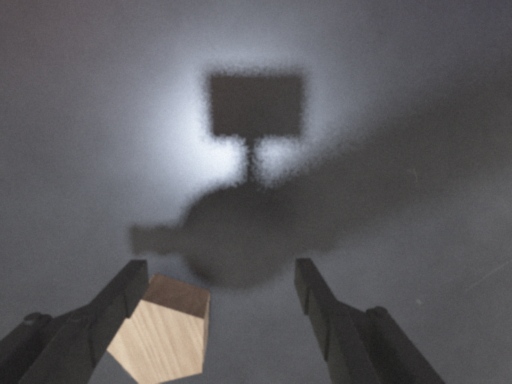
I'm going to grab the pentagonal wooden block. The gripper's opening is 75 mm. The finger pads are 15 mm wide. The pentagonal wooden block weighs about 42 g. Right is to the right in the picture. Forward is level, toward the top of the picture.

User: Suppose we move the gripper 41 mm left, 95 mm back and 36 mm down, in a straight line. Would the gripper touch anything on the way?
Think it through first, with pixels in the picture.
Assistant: Path of the gripper's tip: [222, 271] to [172, 365]
Height above the table: 38 mm to 2 mm
After 31 mm, a finger hits the pentagonal wooden block at [138, 317].
Answer: Yes.
